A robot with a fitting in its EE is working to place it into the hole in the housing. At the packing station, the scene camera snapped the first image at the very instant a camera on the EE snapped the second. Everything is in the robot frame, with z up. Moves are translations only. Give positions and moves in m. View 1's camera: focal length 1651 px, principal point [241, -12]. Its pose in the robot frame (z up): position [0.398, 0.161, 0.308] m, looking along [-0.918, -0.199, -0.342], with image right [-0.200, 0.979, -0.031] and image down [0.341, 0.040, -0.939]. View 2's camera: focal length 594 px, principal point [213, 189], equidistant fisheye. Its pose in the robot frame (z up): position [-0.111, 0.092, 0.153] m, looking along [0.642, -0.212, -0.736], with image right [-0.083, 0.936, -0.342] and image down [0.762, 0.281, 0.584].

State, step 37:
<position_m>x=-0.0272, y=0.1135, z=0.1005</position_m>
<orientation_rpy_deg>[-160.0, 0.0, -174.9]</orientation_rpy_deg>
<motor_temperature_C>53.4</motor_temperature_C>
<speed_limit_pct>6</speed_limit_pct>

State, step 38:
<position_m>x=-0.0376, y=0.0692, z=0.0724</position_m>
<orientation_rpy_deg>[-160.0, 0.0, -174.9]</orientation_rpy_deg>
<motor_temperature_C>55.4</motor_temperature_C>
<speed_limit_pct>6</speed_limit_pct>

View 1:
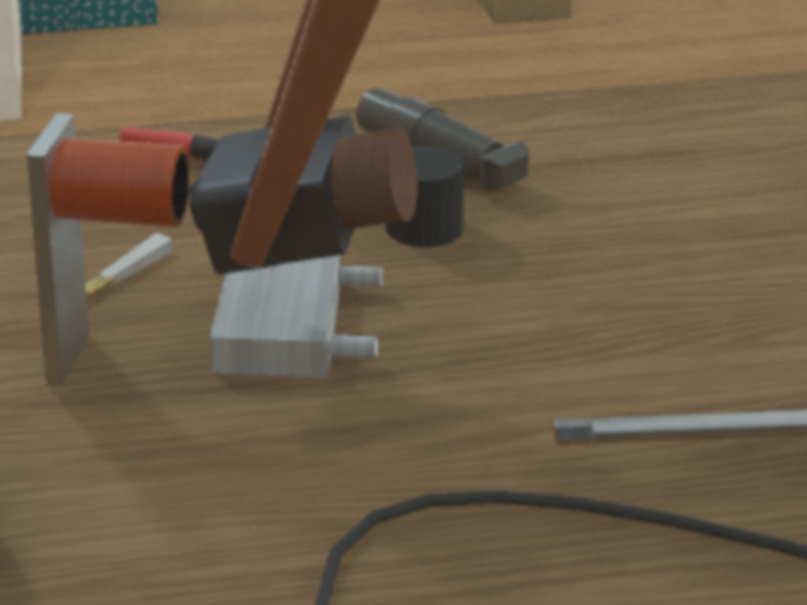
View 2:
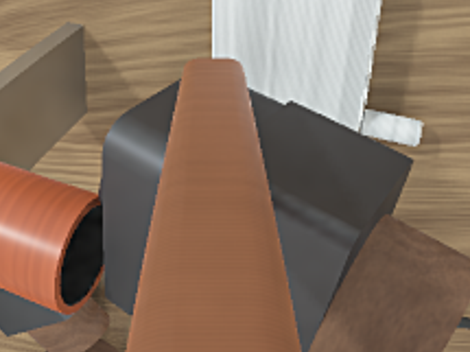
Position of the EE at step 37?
x=-0.0272, y=0.1135, z=0.1005

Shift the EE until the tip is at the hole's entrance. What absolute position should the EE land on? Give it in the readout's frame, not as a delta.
x=-0.0257, y=0.0668, z=0.0852
